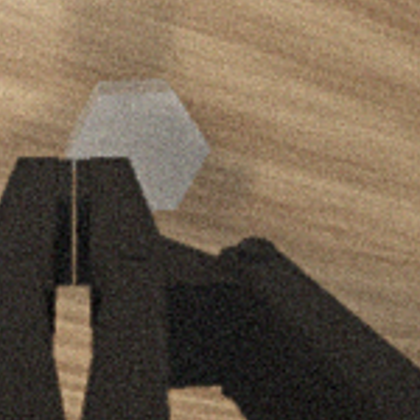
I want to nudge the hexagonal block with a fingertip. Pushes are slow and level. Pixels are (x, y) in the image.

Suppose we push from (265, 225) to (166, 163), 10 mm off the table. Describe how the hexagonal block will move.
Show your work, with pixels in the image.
In the image, it goes mostly left.
The center of mass is at (136, 145).
The push's line passes through the center of mass.
Pushing left, through the center of mass, slides it with almost no turn.
Answer: It slides along with almost no turn.
